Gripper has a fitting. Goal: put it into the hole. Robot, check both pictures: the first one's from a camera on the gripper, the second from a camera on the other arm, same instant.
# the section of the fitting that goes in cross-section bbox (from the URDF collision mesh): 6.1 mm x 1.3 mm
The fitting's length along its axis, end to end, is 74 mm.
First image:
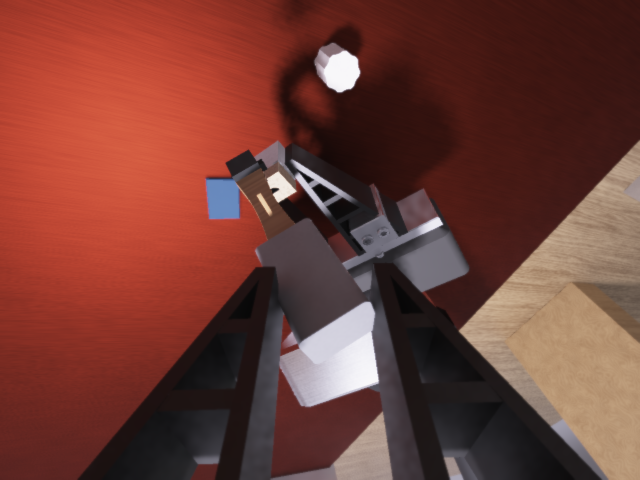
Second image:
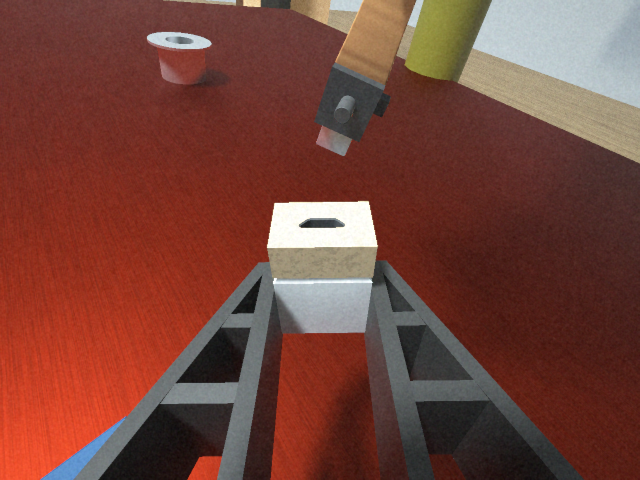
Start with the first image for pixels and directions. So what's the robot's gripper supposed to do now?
Tilt the fitting's tail end 18 degrees left and 8 degrees away from the camera, pivoting on its tip. Turn it 15 degrees counterclockwise, as seen from its tail end. Shift the fitting 12 mm right and 15 mm away from the camera. Then slide it straight in.
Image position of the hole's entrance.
(270, 192)
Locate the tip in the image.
(238, 157)
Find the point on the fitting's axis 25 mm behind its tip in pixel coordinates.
(260, 195)
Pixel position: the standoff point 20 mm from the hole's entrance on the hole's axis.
(270, 228)
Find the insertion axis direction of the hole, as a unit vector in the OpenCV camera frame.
[-0.09, -0.71, 0.70]
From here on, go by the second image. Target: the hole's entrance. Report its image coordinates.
(321, 222)
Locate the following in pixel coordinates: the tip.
(330, 148)
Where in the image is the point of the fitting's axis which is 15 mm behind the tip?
(361, 72)
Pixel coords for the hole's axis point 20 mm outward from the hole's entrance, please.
(320, 88)
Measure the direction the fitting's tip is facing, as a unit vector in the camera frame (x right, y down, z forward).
[-0.30, 0.61, 0.73]
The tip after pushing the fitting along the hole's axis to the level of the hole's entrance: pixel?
(330, 162)
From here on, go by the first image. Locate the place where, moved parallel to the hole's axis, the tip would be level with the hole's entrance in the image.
(238, 153)
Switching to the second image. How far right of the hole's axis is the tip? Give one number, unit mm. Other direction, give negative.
+2
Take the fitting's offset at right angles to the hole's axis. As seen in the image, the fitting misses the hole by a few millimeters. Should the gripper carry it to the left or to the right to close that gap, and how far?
To the left, 2 mm
